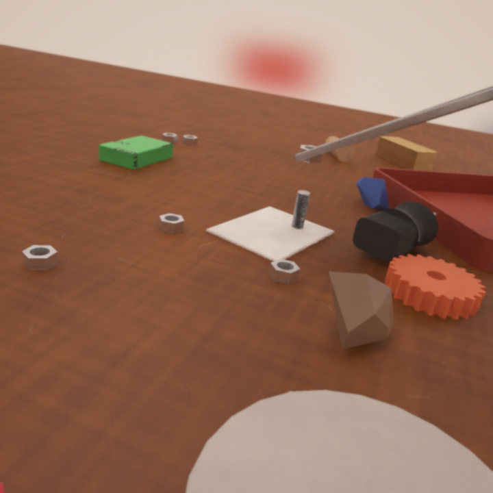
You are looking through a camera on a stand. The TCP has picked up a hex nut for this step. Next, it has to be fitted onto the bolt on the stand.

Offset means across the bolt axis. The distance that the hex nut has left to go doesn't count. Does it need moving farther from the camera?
Yes.
